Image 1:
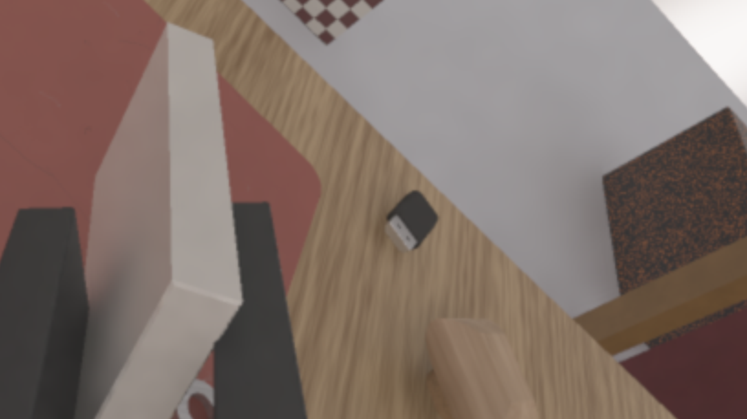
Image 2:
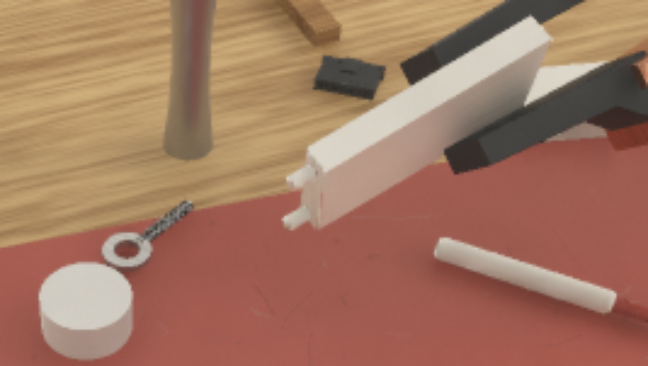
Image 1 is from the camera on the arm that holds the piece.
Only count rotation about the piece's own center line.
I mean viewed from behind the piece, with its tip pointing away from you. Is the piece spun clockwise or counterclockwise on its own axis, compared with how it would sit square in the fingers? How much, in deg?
26 deg clockwise
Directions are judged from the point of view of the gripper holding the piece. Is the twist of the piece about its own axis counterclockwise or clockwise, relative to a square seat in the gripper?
Clockwise
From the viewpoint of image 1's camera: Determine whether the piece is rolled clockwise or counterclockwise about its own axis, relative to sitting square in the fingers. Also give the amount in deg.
26 deg clockwise
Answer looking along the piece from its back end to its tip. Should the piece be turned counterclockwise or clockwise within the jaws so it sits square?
Counterclockwise
